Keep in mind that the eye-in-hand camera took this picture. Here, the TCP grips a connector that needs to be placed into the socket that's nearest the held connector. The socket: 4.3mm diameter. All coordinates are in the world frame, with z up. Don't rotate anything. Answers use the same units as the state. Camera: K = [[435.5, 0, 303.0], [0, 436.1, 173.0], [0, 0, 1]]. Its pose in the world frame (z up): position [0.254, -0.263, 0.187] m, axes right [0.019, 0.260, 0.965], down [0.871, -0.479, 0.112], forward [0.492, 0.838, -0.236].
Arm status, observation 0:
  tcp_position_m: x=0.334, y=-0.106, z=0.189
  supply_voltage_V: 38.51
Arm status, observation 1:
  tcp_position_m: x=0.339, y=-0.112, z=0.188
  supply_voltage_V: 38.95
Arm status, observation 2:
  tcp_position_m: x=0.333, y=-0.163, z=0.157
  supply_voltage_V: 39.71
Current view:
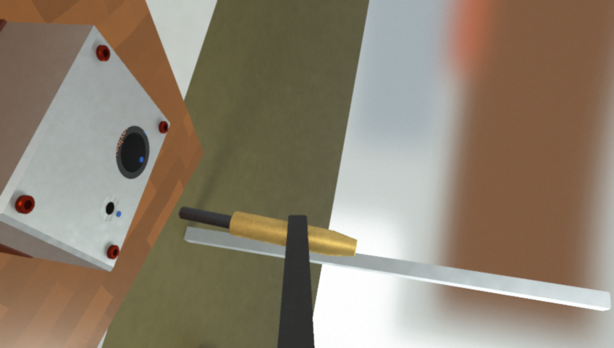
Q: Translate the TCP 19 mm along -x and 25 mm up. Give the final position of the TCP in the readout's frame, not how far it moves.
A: x=0.314, y=-0.163, z=0.182
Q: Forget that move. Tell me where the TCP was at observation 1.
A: x=0.339, y=-0.112, z=0.188
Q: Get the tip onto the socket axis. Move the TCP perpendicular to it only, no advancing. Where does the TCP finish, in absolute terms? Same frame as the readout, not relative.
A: x=0.334, y=-0.165, z=0.157
